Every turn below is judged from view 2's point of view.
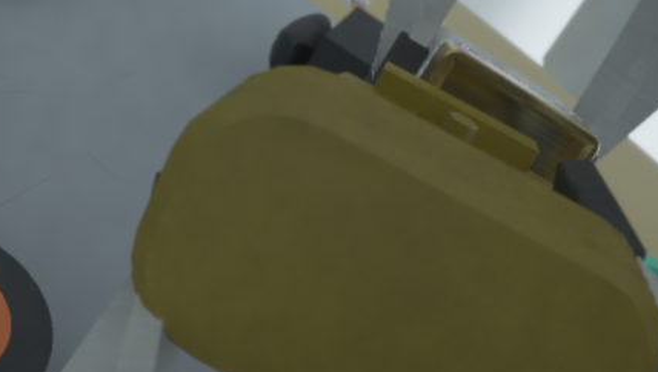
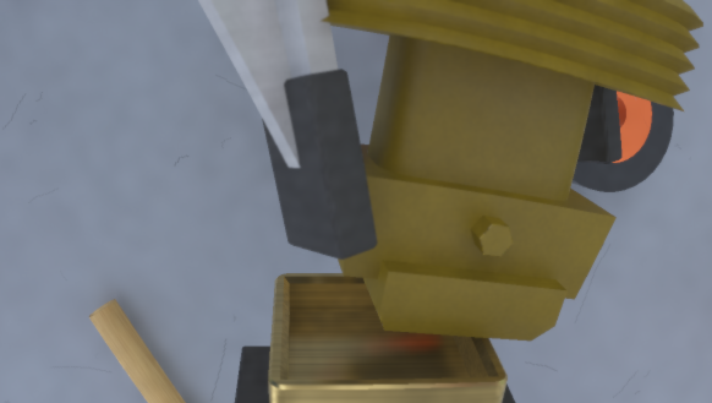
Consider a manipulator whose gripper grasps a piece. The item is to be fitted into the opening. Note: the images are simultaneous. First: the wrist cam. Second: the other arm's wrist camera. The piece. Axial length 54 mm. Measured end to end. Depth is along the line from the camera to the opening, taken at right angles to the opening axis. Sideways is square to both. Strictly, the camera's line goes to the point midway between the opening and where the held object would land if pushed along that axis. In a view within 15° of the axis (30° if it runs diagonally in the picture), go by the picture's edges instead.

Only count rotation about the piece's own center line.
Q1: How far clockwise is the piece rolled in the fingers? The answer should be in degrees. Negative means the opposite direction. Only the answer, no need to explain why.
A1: 27
